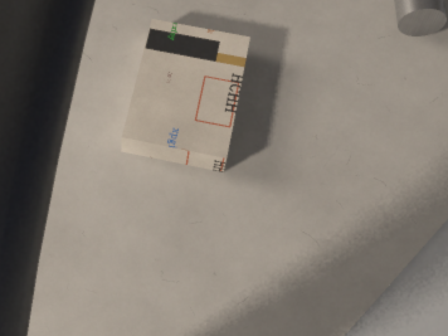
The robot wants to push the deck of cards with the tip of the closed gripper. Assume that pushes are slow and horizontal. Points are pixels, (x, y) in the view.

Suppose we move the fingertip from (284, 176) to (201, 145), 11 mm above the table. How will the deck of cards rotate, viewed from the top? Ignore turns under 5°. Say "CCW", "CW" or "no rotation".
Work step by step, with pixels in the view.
In the view, it goes mostly left.
The center of mass is at (186, 93).
The push's line passes below the center of mass.
Pushing left, below the center of mass, turns it clockwise.
Answer: CW
